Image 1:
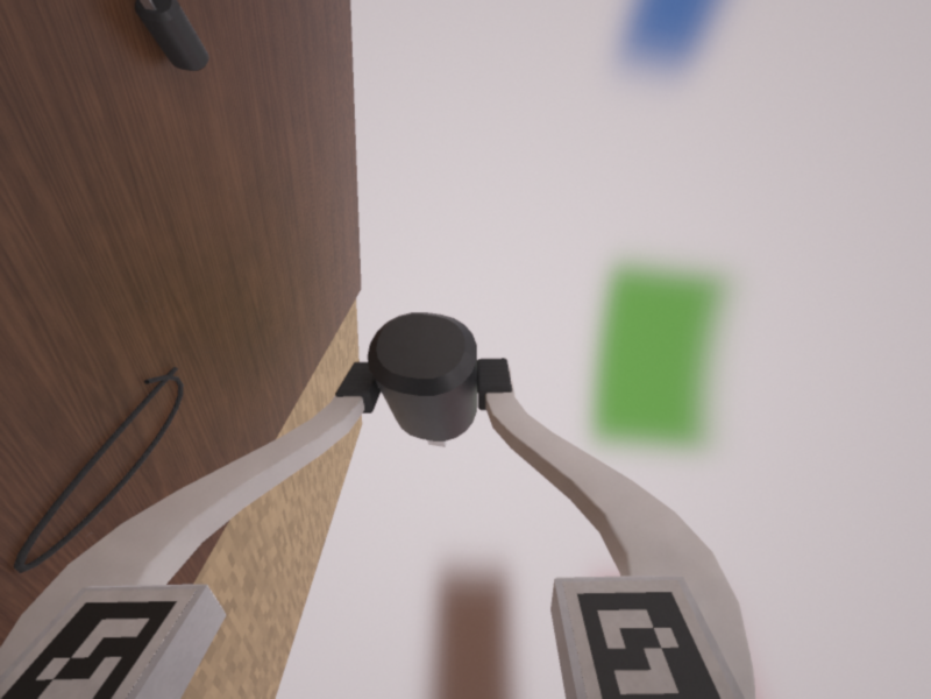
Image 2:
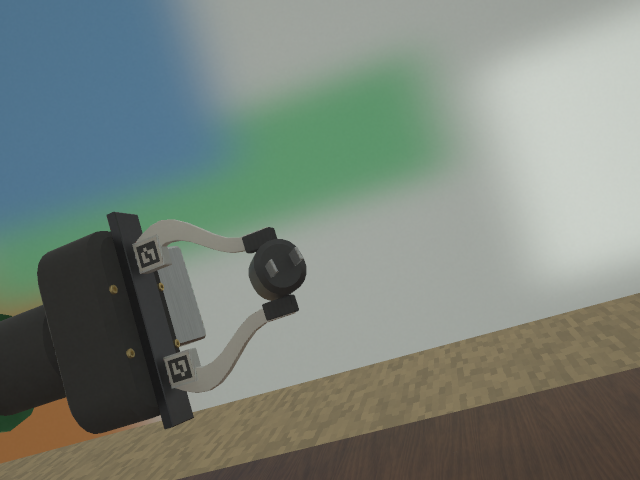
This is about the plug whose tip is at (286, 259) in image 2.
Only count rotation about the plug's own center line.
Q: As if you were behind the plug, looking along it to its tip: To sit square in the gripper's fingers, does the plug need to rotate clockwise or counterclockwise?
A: counterclockwise
